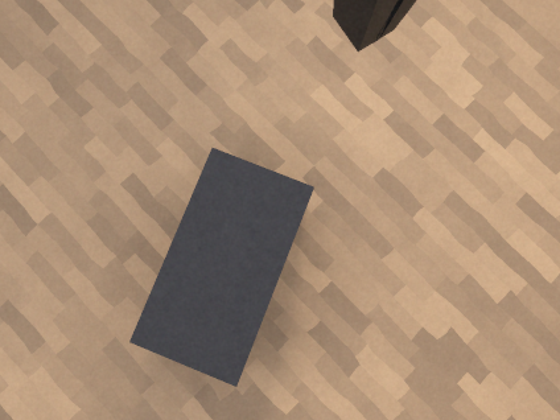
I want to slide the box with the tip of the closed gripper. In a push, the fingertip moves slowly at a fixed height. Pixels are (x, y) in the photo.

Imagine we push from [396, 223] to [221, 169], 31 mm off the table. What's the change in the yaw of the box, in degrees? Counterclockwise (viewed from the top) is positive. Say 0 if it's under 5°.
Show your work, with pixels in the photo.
In the photo, it goes mostly left.
The center of mass is at [227, 264].
The push's line passes above the center of mass.
Pushing left, above the center of mass, turns it counterclockwise.
Answer: 45
